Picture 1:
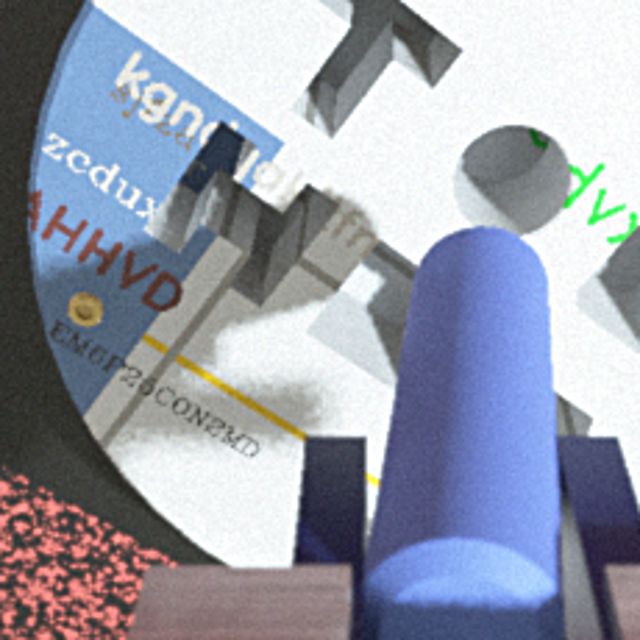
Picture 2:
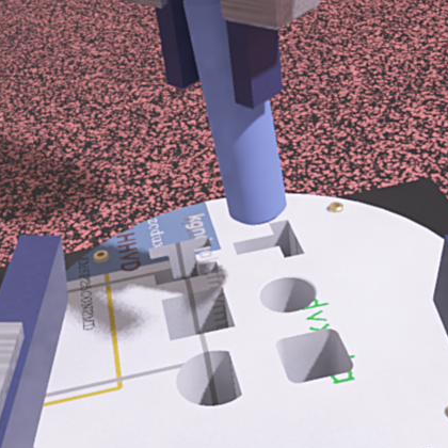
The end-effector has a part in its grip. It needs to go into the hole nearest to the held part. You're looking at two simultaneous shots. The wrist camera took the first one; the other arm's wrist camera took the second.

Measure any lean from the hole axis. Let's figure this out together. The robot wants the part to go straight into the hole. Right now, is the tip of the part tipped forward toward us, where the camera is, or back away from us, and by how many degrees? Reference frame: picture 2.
Forward toward us, 4 degrees.

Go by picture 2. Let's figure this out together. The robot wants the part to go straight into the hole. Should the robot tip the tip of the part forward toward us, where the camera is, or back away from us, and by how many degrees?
Back away from us, 4 degrees.

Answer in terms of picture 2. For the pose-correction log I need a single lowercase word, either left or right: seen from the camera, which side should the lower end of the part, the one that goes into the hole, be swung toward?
left

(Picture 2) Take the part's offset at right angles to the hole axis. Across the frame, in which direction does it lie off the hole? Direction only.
left

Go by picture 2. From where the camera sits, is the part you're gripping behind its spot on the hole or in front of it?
Behind

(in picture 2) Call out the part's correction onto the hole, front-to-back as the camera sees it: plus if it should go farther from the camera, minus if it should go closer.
-3 mm
